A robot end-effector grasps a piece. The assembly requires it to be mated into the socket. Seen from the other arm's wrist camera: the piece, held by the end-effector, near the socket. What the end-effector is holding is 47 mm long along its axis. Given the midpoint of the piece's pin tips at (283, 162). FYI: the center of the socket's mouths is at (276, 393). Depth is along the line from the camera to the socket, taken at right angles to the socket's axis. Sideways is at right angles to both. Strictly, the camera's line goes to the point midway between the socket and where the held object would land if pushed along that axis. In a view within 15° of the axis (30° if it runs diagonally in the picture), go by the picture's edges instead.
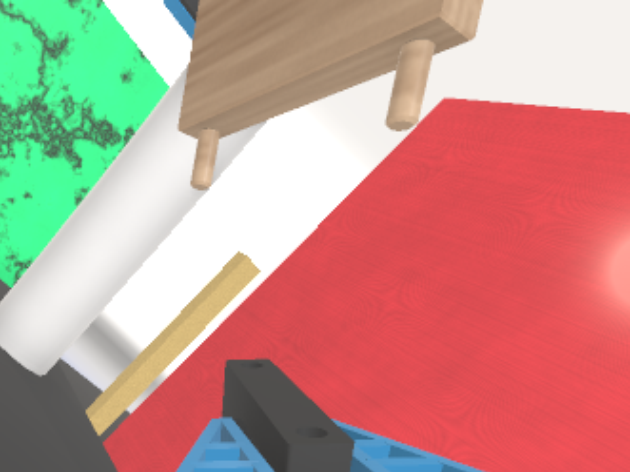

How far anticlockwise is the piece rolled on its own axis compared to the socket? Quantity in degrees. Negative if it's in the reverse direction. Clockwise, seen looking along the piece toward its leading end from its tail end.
+32
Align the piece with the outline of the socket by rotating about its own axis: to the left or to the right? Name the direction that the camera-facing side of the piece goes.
left
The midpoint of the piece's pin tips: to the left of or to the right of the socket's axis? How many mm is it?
left, 3.2 mm
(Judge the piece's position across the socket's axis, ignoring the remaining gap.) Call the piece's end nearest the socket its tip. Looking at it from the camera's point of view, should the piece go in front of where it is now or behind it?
front
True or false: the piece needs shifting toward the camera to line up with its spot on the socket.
True
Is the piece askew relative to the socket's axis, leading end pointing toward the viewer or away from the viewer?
toward
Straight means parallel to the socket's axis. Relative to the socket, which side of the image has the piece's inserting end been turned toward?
Left
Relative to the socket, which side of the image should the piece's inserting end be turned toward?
Right
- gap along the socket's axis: 45.2 mm
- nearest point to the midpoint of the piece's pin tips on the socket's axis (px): (301, 160)
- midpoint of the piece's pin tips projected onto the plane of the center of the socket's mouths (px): (262, 387)
